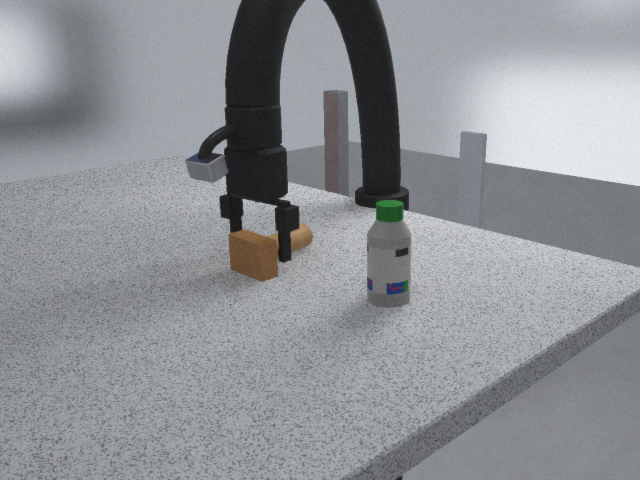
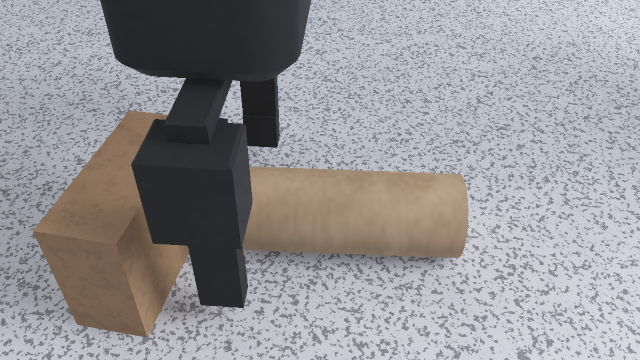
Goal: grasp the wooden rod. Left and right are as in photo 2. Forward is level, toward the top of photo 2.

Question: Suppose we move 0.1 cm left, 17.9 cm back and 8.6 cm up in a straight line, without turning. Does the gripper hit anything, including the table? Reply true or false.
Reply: true
